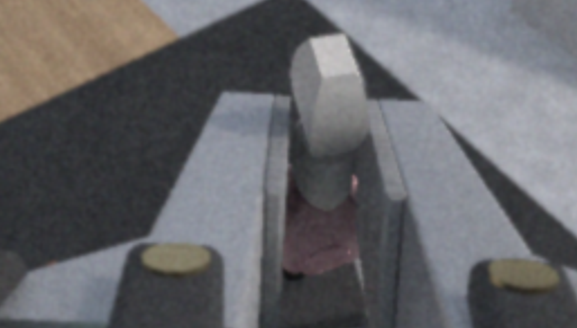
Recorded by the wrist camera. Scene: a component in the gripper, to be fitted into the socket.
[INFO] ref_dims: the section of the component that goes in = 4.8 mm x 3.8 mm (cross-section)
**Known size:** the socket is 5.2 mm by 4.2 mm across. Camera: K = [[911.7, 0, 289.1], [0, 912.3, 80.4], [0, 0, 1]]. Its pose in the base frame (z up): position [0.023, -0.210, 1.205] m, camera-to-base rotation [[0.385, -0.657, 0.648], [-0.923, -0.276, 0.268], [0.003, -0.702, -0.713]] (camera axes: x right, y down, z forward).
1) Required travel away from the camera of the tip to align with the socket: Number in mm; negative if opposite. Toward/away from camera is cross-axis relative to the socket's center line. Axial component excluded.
0.1

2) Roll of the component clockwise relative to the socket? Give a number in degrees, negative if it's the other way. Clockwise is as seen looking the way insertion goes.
0

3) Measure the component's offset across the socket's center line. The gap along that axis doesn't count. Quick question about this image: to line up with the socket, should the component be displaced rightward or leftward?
It should be displaced leftward.

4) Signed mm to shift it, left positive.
2.7 mm

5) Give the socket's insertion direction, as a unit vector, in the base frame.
[0.08, 0.06, -0.99]

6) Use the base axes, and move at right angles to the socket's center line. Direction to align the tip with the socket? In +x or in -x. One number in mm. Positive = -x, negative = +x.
0.7

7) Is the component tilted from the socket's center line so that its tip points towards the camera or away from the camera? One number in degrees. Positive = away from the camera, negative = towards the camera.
0

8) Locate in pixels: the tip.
[311, 261]

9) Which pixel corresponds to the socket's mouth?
[293, 265]

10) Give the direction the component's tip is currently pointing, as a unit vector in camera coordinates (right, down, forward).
[-0.03, 0.63, 0.78]

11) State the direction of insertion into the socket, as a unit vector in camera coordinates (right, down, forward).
[-0.03, 0.63, 0.78]

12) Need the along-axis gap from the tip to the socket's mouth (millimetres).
2.1

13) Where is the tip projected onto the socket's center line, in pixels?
[293, 258]

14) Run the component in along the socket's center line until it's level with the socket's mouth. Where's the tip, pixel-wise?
[311, 267]
